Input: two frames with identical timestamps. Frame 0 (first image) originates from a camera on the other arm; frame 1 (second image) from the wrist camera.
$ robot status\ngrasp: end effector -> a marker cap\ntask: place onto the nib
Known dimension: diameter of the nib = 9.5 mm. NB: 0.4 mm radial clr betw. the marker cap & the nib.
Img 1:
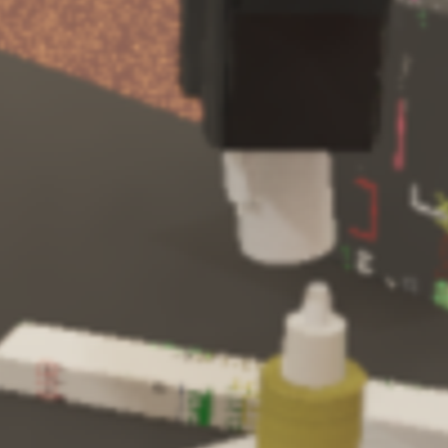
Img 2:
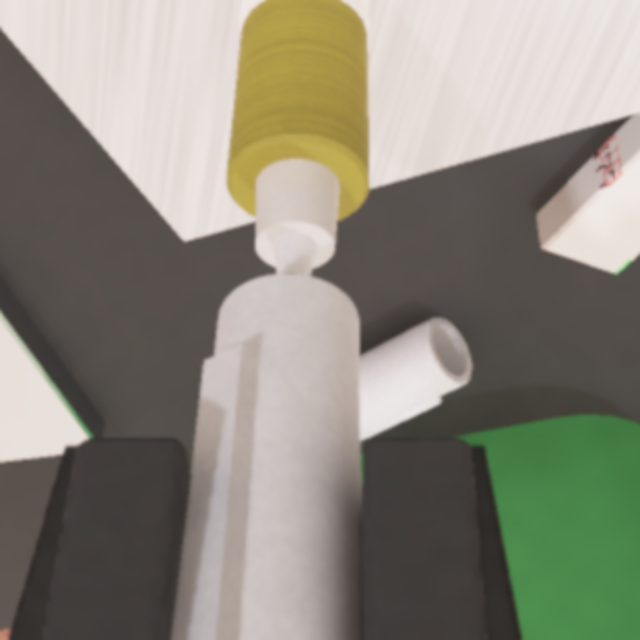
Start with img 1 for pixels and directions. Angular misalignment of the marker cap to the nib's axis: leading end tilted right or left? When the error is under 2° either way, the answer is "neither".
Right
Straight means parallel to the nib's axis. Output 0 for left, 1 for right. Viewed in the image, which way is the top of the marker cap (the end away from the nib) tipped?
0
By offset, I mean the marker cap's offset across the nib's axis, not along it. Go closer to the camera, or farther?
Farther.
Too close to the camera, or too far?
Too close.
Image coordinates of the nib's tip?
(318, 288)
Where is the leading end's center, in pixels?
(287, 245)
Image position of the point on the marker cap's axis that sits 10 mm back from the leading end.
(282, 180)
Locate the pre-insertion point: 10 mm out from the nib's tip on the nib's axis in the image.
(321, 224)
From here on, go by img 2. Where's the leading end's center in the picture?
(288, 320)
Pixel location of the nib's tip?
(293, 289)
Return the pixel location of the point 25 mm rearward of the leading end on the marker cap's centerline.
(276, 566)
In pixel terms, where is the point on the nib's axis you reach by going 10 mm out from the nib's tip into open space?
(289, 375)
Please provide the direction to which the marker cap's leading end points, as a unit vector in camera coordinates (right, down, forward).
[-0.01, -0.57, 0.82]
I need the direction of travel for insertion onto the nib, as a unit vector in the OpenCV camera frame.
[0.00, -0.67, 0.75]
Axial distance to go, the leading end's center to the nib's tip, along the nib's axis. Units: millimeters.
7.0 mm
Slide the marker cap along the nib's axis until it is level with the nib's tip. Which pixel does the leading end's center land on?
(291, 260)
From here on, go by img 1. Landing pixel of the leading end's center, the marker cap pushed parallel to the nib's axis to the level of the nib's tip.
(285, 289)
